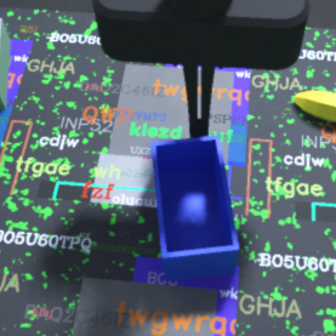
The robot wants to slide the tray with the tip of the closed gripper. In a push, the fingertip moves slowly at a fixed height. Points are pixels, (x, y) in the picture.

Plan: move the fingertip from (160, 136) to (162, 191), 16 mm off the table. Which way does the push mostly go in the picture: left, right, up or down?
down

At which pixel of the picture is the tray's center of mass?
(192, 209)

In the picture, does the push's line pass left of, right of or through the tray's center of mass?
Left of it

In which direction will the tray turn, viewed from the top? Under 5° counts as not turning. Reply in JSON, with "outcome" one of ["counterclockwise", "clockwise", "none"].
{"outcome": "counterclockwise"}
